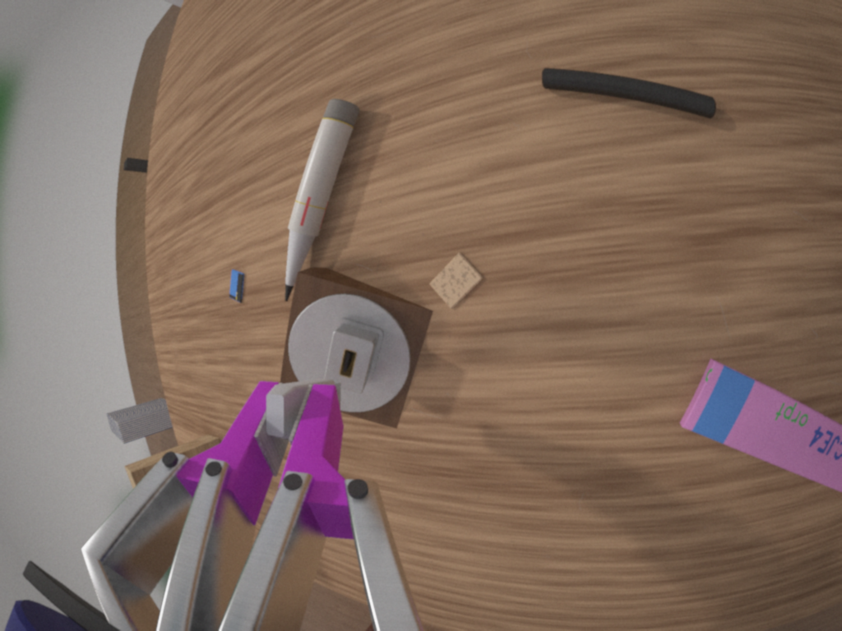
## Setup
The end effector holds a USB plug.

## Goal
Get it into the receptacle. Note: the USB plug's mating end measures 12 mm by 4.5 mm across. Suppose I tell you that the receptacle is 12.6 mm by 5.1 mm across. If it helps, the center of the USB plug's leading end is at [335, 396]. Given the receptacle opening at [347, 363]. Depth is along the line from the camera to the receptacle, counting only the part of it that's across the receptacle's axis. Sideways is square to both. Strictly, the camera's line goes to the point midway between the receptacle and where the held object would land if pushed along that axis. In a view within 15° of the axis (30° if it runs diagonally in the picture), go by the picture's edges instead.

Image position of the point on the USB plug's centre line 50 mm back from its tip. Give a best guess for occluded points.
[277, 414]
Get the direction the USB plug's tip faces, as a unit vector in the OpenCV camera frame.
[0.10, 0.12, 0.99]
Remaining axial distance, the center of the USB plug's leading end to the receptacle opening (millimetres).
13.1 mm
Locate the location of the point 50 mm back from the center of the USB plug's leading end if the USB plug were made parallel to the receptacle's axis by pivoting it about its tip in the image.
[294, 472]
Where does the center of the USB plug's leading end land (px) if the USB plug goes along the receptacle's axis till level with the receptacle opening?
[343, 383]
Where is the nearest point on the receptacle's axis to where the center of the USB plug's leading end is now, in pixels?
[340, 375]
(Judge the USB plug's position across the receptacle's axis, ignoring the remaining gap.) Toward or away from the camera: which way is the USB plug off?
Away from the camera
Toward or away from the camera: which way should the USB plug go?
Toward the camera
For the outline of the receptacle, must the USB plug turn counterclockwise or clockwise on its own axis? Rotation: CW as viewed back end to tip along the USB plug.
clockwise
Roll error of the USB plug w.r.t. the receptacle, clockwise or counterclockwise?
counterclockwise
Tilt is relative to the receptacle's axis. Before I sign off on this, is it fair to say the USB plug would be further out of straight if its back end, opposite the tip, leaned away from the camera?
No
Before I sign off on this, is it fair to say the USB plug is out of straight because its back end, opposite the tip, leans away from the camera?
No
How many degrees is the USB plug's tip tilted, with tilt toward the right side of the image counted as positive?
14°
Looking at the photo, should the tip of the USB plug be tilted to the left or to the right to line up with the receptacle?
To the left.
